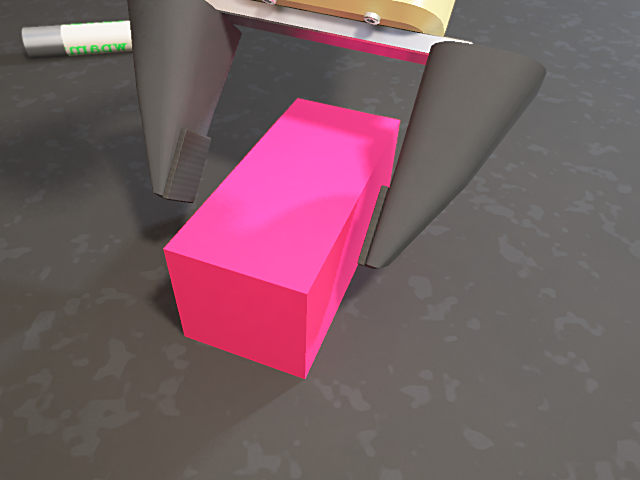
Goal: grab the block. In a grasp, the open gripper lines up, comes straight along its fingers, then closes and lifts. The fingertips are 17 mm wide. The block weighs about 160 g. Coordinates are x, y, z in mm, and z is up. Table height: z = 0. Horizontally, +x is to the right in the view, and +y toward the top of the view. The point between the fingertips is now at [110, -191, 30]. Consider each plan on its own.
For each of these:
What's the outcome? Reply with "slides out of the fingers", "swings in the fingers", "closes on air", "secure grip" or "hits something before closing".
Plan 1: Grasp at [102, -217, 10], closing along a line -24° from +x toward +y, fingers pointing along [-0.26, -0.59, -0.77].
secure grip
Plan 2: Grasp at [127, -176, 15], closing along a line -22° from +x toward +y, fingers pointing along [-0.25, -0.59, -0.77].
secure grip
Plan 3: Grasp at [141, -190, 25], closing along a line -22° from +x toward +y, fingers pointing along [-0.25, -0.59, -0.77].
hits something before closing
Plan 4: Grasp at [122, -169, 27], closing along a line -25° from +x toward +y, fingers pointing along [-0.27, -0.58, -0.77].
secure grip
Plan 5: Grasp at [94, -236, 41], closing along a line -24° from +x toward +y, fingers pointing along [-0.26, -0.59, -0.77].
closes on air
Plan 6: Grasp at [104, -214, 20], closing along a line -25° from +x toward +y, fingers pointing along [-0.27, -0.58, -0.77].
secure grip
